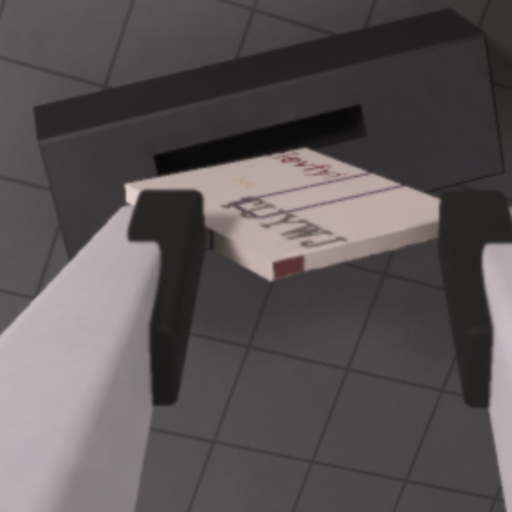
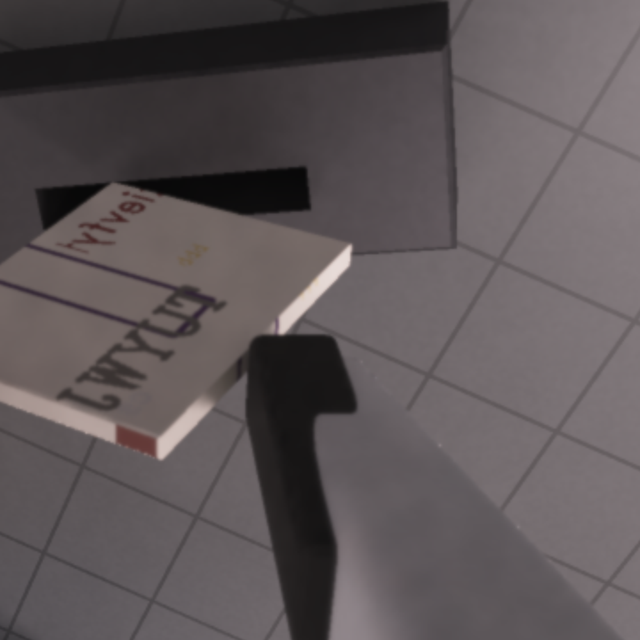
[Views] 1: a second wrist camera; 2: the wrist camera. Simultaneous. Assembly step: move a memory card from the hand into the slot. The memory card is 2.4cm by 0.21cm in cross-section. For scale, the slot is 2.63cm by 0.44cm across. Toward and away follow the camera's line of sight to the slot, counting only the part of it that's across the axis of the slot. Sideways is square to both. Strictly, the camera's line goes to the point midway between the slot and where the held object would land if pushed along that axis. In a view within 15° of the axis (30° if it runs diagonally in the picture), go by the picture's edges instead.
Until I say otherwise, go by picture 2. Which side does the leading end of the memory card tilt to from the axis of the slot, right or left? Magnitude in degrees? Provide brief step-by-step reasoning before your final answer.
Leading end at (227, 221)
30 mm back along its center line: (35, 385)
If it were straight, that would be at (164, 389)
The difference has a component of 120.8 px left
At about 13.71 px/mm, that's 120.8 / 13.71 = 8.8 mm
Its rear end leans asin(8.8 / 30) = 17° that way, so its leading end points right
Answer: right, 17°
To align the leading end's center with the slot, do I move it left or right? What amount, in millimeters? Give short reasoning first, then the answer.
Leading end at (227, 221), slot at (170, 199)
Gap along the axis ≈ 6.0 mm
Pushed straight in, it lands at (237, 195)
Its miss has a component of 60.2 px right
Scale that way ≈ 10.63 px/mm
Offset = 60.2 / 10.63 = 5.7 mm
Answer: left, 5.7 mm
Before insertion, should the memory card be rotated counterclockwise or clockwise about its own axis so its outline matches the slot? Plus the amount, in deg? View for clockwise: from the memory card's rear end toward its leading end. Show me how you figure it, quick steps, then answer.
Across its leading end, its midline runs from (114, 191) to (351, 253)
Matched to the slot, that would run from (116, 212) to (351, 231)
So it's rolled about 10° clockwise
Answer: counterclockwise, 10°
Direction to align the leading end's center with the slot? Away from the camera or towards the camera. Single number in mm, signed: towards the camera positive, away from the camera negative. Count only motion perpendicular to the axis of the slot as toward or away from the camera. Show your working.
Picture 2: leading end at (227, 221), slot at (170, 199)
Picture 1: leading end at (218, 173), slot at (261, 145)
Let g be the gap along the axis, d the offset away from picture 2's camera, and s the offset to the right in picture 2
s ≈ 5.7 mm
In picture 2 it looks -0.5 mm out along the axis: 0.42 g + 0.91 d - 0.05 s = -0.5
In picture 1 it looks 0.2 mm out along the axis: 0.37 g - 0.62 d - 0.69 s = 0.2
Solving: g = 6.1 mm, d = -3.0 mm
Answer: -3.0
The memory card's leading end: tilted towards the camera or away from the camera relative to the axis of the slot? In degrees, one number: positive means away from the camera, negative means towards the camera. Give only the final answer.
-11
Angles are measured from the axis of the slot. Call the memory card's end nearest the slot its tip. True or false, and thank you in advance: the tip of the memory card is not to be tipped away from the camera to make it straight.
False
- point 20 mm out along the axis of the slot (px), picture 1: (296, 203)
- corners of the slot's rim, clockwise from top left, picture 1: (152, 155), (361, 103), (366, 136), (160, 188)
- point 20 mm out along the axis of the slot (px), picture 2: (125, 292)
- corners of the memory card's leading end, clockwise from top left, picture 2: (114, 181), (352, 242), (350, 264), (114, 201)
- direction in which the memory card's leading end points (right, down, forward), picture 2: [0.55, -0.50, 0.67]
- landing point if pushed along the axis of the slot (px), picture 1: (210, 157)
